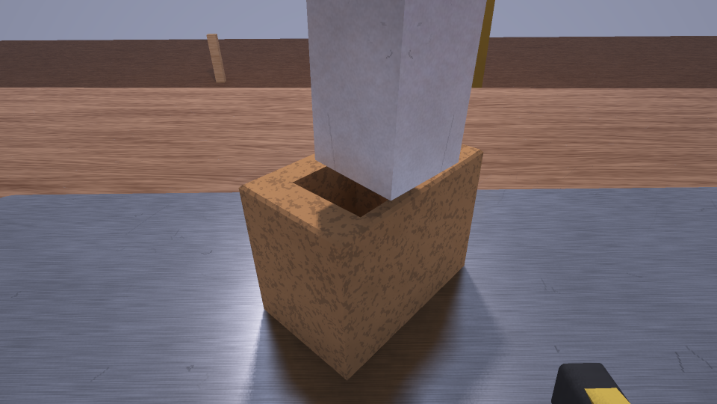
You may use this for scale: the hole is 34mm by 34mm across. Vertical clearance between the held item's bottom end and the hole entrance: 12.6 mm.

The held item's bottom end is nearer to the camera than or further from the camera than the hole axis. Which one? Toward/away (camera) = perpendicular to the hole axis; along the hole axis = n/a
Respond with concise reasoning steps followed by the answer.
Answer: Tip at (386, 161), hole at (357, 180)
Gap along the axis ≈ 12.6 mm
Pushed straight in, it lands at (385, 193)
Its miss has a component of 13.6 px nearer to the camera
Scale that way ≈ 1.41 px/mm
Offset = 13.6 / 1.41 = 9.6 mm
Answer: nearer

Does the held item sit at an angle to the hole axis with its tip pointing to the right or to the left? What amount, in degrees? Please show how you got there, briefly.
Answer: Tip at (386, 161)
30 mm back along its center line: (392, 67)
If it were straight, that would be at (389, 67)
The difference has a component of 3.1 px to the right
At about 3.49 px/mm, that's 3.1 / 3.49 = 0.9 mm
Its upper end leans asin(0.9 / 30) = 2° that way, so its tip points to the left
Answer: left, 2°

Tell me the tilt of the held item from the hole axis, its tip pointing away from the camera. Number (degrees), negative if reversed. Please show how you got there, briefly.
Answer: Tip at (386, 161)
30 mm back along its center line: (392, 67)
If it were straight, that would be at (389, 67)
The difference has a component of 0.6 px nearer to the camera
At about 0.87 px/mm, that's 0.6 / 0.87 = 0.7 mm
Its upper end leans asin(0.7 / 30) = 1° that way, so its tip points further from the camera
Answer: +1

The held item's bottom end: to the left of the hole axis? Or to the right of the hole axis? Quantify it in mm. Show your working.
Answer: Tip at (386, 161), hole at (357, 180)
Gap along the axis ≈ 12.6 mm
Pushed straight in, it lands at (385, 193)
Its miss has a component of 28.2 px to the right
Scale that way ≈ 2.8 px/mm
Offset = 28.2 / 2.8 = 10.1 mm
Answer: right, 10.1 mm

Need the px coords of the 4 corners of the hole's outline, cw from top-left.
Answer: (292, 182), (355, 152), (422, 178), (360, 217)

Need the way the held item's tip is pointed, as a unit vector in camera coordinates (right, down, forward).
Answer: [-0.01, 0.83, 0.56]

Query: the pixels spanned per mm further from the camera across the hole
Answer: 1.3

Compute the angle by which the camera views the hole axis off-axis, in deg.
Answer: 61°

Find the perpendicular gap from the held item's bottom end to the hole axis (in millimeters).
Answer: 13.9 mm
